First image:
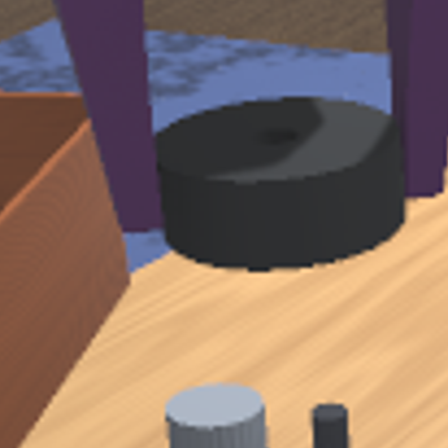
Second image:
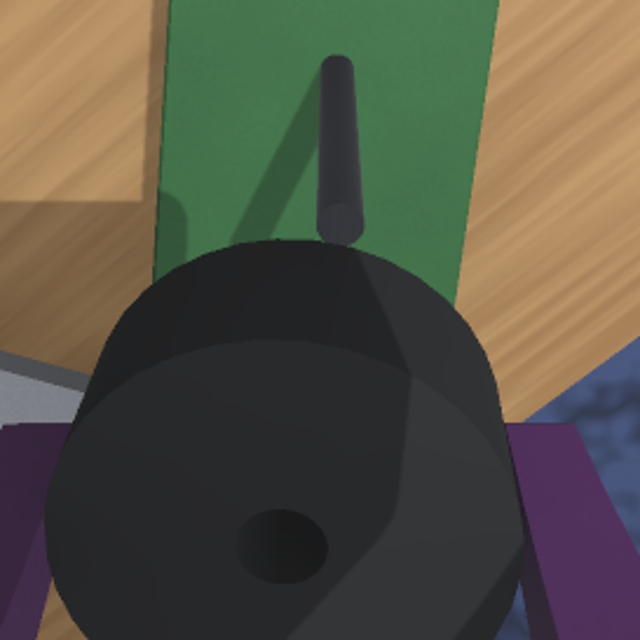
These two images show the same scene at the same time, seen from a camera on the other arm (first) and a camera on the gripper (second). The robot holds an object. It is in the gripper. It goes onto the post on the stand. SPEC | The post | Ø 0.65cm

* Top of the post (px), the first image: (329, 411)
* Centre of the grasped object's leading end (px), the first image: (285, 223)
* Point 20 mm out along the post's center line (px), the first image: (321, 304)
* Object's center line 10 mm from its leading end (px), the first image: (278, 163)
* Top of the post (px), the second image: (340, 225)
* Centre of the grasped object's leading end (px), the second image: (295, 418)
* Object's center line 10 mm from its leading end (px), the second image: (286, 504)
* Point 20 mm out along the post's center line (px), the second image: (342, 322)
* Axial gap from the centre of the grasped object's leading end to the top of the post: 34.6 mm
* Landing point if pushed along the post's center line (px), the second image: (304, 224)
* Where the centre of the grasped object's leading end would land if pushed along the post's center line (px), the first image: (302, 415)
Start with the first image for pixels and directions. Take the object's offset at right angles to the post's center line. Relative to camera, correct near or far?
Far
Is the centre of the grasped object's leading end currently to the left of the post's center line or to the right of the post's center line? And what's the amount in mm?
Left, 4.8 mm
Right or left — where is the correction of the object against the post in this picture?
Right
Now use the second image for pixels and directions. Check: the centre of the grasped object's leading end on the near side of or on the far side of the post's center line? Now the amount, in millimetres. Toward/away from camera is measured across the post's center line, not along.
Near side, 0.1 mm
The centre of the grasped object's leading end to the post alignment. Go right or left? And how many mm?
Right, 4.8 mm
